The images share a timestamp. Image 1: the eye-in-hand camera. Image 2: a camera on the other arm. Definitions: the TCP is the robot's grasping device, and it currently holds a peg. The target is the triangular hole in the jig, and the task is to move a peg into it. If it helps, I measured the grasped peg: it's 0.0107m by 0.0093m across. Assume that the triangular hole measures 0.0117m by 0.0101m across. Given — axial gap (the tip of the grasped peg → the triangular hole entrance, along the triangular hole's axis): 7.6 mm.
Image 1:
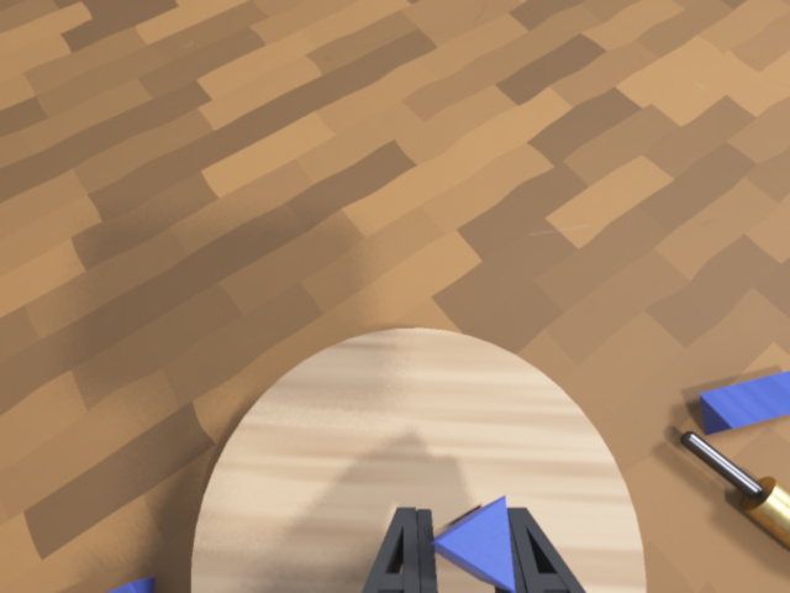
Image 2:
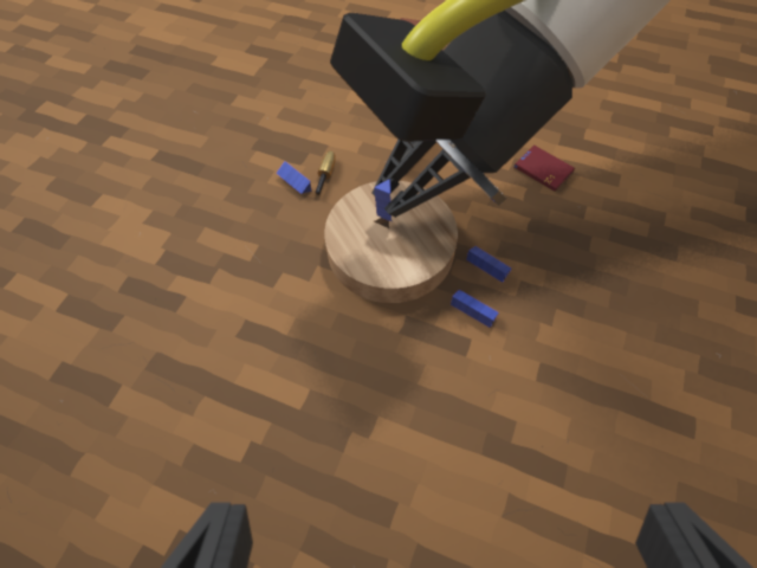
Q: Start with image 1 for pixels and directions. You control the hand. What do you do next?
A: Tilt the peg's tail end 3.0 deg toward the bottom of the picture, pivoting on its tip. Roll it 2.3 deg clockwise, as seen from its tail end. Move the peg 2 mm to the right and 1 mm toward the top of the picture. Then slide it straight in.
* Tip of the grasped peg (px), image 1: (459, 544)
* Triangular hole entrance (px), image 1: (463, 537)
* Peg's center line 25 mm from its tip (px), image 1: (481, 542)
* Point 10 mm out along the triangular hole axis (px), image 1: (471, 539)
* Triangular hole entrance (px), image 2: (383, 221)
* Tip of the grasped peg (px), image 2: (386, 215)
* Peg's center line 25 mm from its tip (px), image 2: (384, 189)
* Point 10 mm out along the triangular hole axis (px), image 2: (383, 211)
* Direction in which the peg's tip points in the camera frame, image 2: [0.05, 0.48, 0.88]
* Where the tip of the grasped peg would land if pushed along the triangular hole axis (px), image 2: (386, 222)
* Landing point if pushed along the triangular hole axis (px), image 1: (454, 542)
